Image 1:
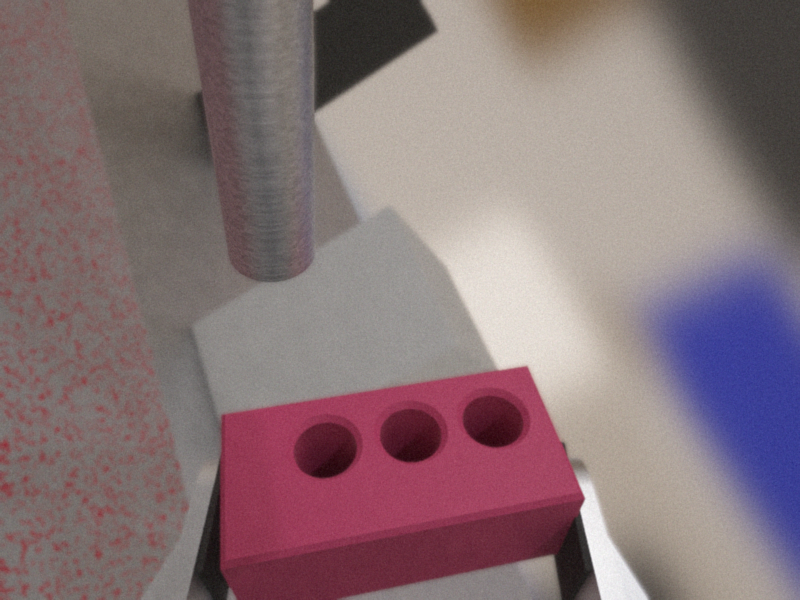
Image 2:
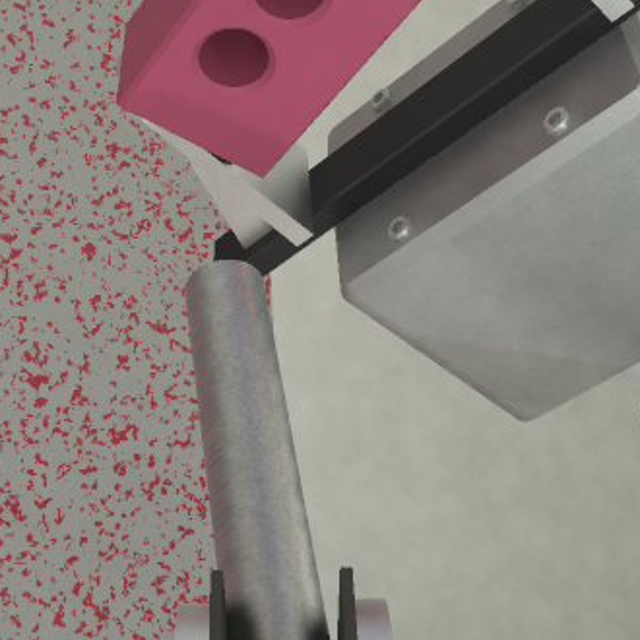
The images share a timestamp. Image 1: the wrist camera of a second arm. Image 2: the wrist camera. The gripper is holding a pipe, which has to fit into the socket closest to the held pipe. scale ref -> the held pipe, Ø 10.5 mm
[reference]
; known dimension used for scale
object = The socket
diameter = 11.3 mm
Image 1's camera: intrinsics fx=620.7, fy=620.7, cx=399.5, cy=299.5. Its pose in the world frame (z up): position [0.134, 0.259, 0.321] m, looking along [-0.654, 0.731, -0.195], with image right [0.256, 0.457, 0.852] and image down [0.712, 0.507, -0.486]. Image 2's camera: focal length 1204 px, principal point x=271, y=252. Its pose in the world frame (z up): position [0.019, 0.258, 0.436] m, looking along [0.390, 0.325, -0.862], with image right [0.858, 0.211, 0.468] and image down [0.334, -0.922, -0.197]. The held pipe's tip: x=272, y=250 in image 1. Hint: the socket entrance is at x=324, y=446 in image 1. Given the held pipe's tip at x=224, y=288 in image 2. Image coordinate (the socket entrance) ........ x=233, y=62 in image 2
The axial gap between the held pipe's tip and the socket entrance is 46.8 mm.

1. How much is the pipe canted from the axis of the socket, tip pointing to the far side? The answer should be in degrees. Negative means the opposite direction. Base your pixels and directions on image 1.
5
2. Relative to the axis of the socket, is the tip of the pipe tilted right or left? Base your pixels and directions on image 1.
left
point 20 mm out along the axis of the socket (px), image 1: x=314, y=377
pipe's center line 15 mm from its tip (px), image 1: x=263, y=148
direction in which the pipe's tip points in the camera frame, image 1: [-0.10, 0.64, 0.76]
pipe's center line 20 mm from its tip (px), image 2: x=242, y=406
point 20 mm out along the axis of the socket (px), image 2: x=233, y=143
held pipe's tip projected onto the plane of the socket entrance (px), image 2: x=227, y=74
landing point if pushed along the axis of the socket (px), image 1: x=310, y=451
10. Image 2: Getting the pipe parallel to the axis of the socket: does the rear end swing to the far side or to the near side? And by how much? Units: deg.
far side, 1°
